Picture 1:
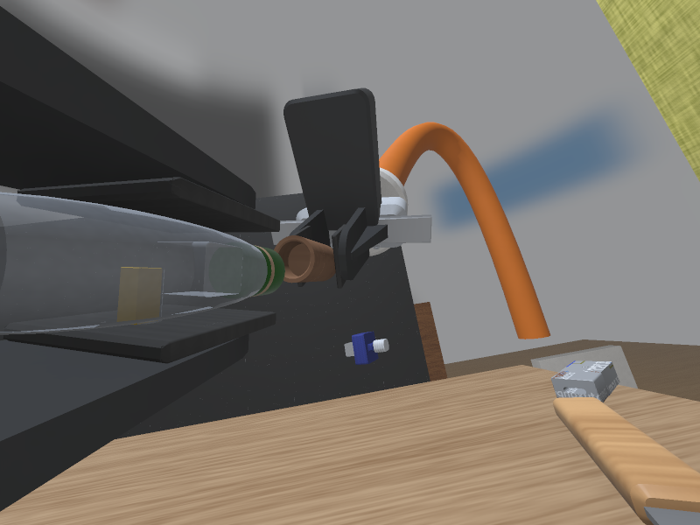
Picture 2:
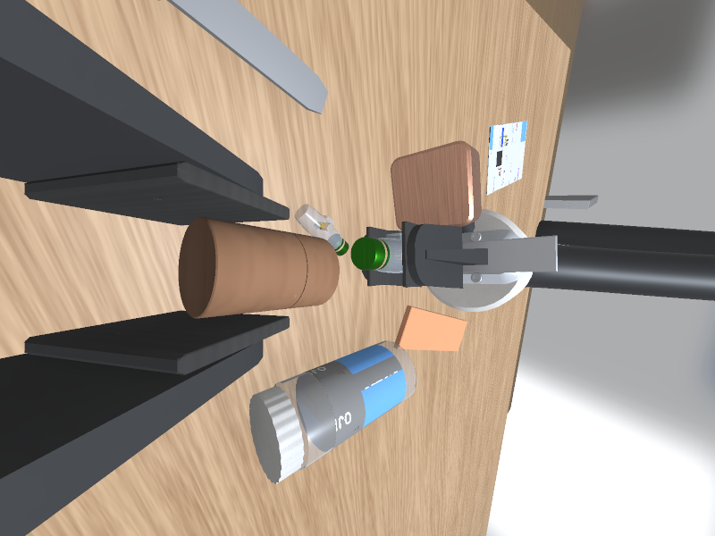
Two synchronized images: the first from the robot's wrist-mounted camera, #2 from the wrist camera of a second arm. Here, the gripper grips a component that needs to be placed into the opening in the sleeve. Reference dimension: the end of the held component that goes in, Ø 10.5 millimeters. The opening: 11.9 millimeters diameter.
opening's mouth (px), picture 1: [292, 258]
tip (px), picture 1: [264, 271]
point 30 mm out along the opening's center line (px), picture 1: [220, 249]
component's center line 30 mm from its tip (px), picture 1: [103, 266]
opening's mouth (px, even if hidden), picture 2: [314, 271]
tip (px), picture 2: [362, 253]
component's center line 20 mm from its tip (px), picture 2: [395, 255]
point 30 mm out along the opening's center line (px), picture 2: [385, 273]
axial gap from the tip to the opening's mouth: 23.4 mm
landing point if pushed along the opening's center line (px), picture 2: [303, 245]
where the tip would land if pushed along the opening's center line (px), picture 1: [309, 272]
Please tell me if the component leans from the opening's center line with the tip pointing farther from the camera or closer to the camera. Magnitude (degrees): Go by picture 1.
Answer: farther, 2°
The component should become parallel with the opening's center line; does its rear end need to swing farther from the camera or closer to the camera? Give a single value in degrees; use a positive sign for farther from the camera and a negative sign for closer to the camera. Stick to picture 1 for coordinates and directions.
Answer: +2
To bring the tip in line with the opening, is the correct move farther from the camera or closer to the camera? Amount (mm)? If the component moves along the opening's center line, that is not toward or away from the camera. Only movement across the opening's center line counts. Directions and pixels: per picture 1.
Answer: farther, 6.4 mm
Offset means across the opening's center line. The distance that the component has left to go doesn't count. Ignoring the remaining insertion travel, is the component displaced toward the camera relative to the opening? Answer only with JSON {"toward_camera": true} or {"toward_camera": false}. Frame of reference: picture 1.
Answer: {"toward_camera": true}
